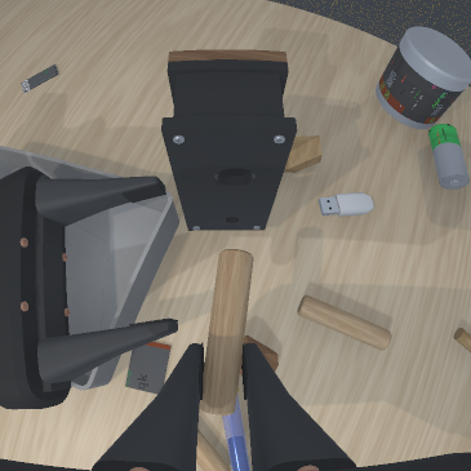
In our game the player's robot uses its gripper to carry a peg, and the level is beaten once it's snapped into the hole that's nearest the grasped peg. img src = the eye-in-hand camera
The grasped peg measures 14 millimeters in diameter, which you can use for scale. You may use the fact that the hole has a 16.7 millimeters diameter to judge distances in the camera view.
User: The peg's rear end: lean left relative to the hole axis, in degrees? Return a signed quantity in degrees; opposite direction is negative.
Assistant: +8
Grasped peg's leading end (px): (236, 253)
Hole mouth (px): (234, 178)
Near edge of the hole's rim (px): (234, 168)
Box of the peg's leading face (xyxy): [222, 248, 251, 258]
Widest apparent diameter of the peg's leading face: 30 px
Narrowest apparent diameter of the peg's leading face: 9 px
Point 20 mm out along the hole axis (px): (235, 220)
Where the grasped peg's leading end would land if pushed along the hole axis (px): (235, 177)
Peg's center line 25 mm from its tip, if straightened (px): (237, 315)
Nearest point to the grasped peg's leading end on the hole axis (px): (236, 254)
